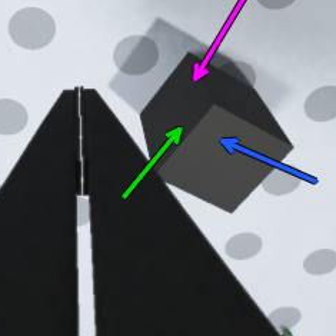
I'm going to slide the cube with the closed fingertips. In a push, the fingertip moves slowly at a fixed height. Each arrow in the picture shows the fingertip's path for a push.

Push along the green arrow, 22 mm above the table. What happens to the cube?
It slides, and turns clockwise by about 30° (seen from above).

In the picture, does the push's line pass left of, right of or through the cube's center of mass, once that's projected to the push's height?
Left of it

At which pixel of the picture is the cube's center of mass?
(209, 129)

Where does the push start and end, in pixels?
From (124, 196) to (179, 129)
